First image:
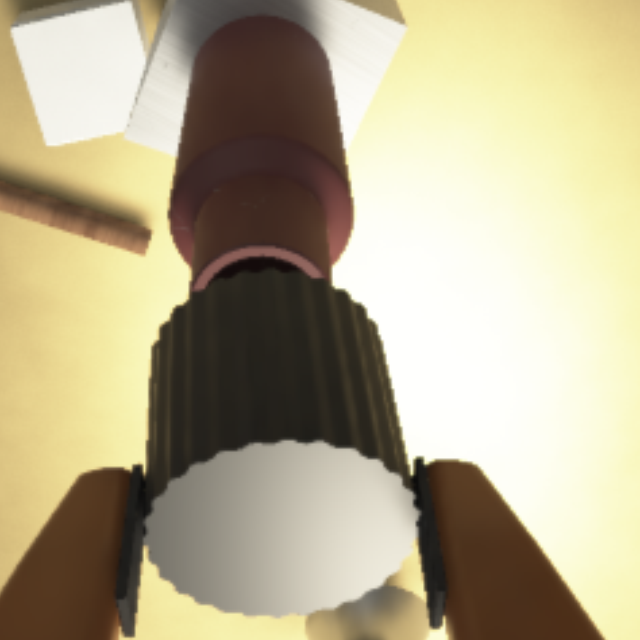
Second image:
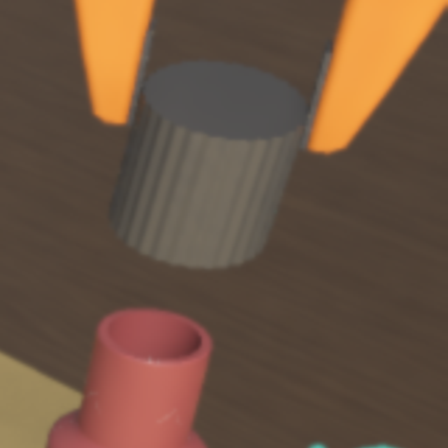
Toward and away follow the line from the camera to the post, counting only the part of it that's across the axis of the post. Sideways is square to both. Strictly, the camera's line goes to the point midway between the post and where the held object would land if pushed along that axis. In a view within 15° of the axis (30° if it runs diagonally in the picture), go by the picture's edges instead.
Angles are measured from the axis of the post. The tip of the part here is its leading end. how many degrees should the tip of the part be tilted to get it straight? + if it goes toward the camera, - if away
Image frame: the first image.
-4.3°
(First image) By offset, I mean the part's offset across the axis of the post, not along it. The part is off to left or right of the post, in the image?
Right
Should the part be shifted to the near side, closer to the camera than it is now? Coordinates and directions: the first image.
No
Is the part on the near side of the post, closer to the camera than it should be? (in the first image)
Yes
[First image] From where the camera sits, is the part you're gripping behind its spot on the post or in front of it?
In front
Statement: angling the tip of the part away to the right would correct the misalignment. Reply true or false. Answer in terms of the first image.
true
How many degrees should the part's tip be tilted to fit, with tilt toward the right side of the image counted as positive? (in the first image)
2.9°
